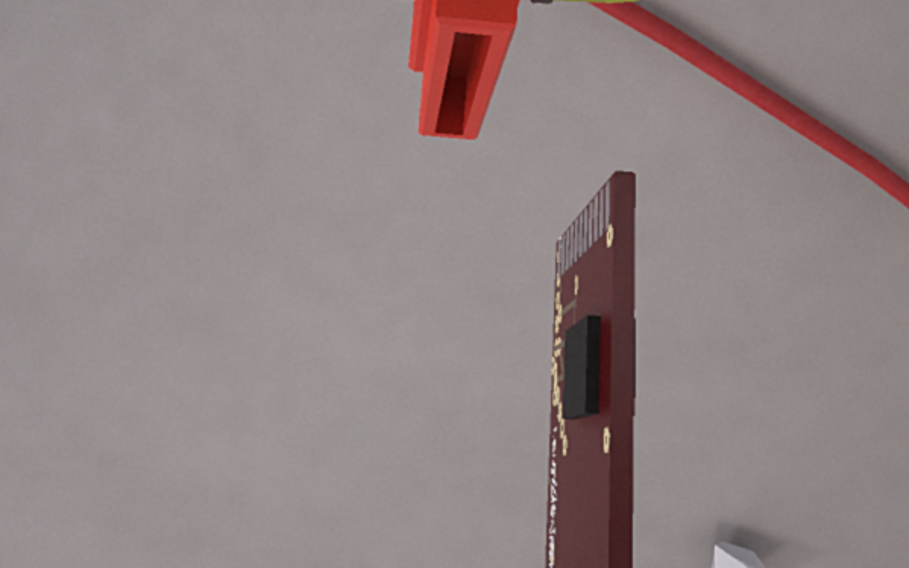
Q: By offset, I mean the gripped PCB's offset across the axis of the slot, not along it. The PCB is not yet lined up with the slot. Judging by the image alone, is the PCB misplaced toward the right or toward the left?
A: Toward the right

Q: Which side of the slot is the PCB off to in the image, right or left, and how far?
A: Right, 11.5 mm

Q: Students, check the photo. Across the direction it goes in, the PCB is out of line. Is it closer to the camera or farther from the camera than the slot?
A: Farther

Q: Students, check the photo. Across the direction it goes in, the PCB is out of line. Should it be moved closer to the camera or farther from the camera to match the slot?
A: Closer
